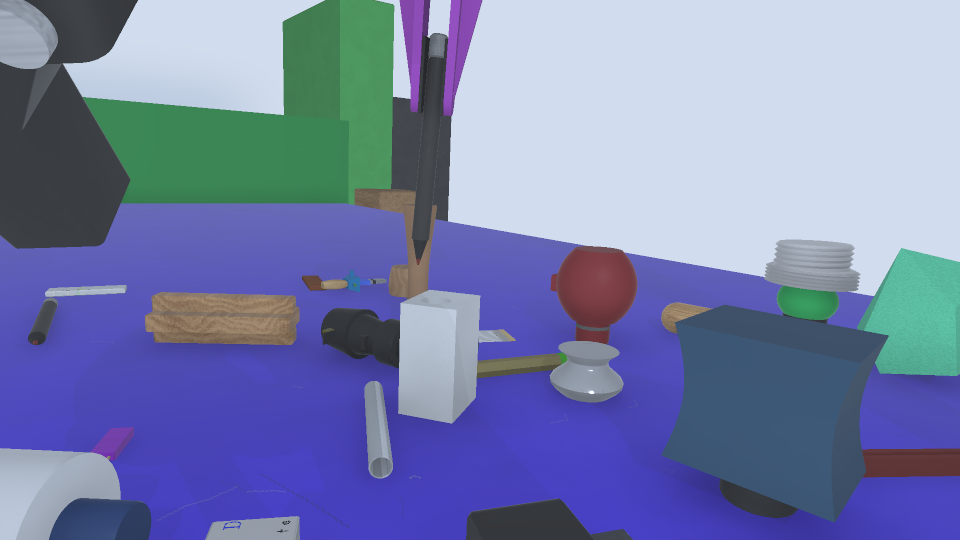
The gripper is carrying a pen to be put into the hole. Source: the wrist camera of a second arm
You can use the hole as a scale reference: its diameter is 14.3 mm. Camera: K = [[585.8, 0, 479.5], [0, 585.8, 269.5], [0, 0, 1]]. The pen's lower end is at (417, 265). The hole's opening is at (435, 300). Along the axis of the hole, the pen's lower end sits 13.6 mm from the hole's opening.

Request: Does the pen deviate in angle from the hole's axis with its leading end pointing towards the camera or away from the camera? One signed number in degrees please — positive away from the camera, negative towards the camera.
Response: -1
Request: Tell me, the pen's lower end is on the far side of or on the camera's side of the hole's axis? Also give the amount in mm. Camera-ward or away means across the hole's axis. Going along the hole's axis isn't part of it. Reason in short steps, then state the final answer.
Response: Leading end at (417, 265), hole at (435, 300)
Gap along the axis ≈ 13.6 mm
Pushed straight in, it lands at (417, 291)
Its miss has a component of 8.7 px away from the camera
Scale that way ≈ 0.44 px/mm
Offset = 8.7 / 0.44 = 19.8 mm
Answer: 19.8 mm to the far side
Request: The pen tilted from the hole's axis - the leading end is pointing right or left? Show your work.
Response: Leading end at (417, 265)
50 mm back along its center line: (427, 164)
If it were straight, that would be at (420, 164)
The difference has a component of 6.9 px right
At about 2.05 px/mm, that's 6.9 / 2.05 = 3.4 mm
Its top leans asin(3.4 / 50) = 4° that way, so its leading end points left
Answer: left
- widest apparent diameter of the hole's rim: 30 px
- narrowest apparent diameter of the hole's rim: 7 px
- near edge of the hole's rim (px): (436, 304)
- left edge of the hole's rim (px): (420, 300)
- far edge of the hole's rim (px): (435, 297)
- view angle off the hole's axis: 77°
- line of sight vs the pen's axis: 81°
